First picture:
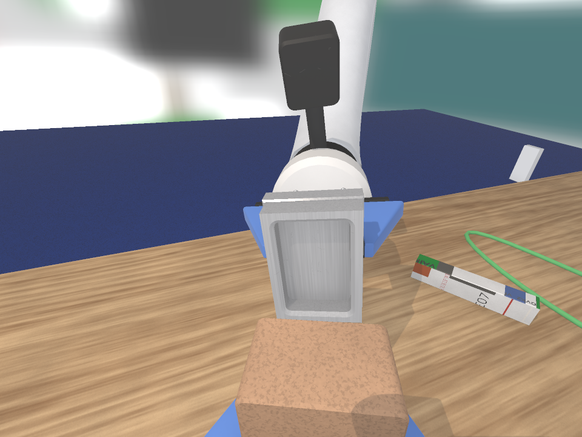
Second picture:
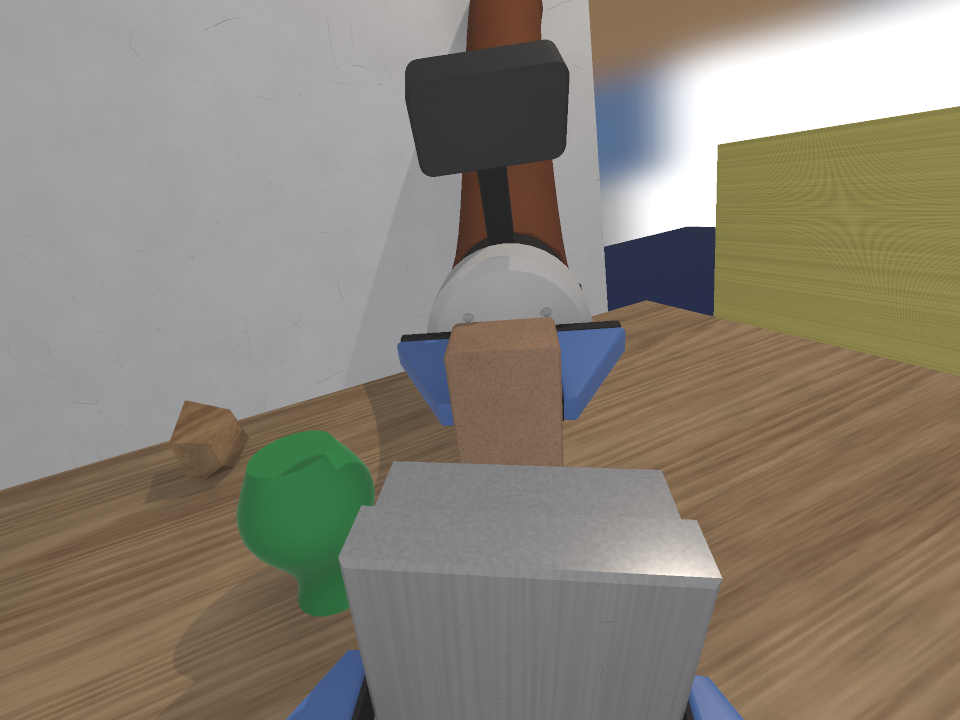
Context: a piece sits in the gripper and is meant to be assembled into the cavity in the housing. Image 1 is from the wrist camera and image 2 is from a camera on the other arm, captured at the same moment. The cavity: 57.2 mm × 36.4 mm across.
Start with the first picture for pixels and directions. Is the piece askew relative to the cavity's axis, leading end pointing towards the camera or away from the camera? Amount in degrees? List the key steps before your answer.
If it were straight, the piece would be seen about 58° from end-on
It's seen about 57° from end-on
Its tail end leans 58 - 57 = 1° towards the camera, so its leading end points away from the camera
Answer: 1 degree away
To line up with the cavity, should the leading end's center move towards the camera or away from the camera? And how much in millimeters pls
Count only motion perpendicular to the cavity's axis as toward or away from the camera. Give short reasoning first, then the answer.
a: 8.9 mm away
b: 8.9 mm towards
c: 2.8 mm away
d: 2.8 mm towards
The first picture: leading end at x=319, y=385, cavity at x=314, y=272
The second picture: leading end at x=507, y=426, cavity at x=522, y=595
Let g be the gap along the axis, d the offset away from the first picture's camera, and s the offset to the right in the first picture
s ≈ 5.0 mm
In the first picture it looks 34.6 mm out along the axis: 0.62 g + 0.79 d - 0.02 s = 34.6
In the second picture it looks 49.0 mm out along the axis: 0.8 g - 0.6 d - 0.07 s = 49.0
Solving: g = 59.6 mm, d = -2.8 mm
Answer: c
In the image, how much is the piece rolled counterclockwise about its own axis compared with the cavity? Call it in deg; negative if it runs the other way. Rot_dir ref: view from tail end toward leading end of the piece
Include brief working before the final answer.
Across its leading end, its midline runs from x=266, y=380 to x=375, y=390
Matched to the cavity, that would run from x=266, y=383 to x=375, y=387
So it's rolled about 4° clockwise
Answer: -4
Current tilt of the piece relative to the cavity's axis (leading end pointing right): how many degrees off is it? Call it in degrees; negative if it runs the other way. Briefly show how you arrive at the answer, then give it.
Leading end at x=319, y=385
10 mm back along its center line: x=318, y=419
If it were straight, that would be at x=318, y=419
The difference has a component of 0.9 px right
At about 3.56 px/mm, that's 0.9 / 3.56 = 0.3 mm
Its tail end leans asin(0.3 / 10) = 2° that way, so its leading end points left
Answer: -2
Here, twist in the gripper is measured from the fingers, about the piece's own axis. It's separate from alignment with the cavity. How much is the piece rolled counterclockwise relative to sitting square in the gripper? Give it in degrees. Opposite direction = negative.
0
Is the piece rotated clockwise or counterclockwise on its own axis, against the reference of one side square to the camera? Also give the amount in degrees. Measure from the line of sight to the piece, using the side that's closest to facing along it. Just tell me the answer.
0 degrees
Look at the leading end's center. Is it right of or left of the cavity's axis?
right
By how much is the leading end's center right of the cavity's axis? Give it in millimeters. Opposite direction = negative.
5.0
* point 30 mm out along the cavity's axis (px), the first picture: x=310, y=317
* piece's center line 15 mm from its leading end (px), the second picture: x=508, y=401
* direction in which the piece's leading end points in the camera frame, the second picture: [-0.06, 0.45, -0.89]
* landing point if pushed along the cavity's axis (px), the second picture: x=497, y=586
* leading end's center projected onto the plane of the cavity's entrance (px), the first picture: x=324, y=268
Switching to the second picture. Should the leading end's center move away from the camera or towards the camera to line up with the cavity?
away
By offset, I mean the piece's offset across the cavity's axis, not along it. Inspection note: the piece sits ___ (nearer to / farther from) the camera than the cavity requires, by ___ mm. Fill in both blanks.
Nearer to, 2.2 mm
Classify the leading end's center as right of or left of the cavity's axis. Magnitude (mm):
5.4 mm left
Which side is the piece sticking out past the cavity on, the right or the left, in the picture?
left
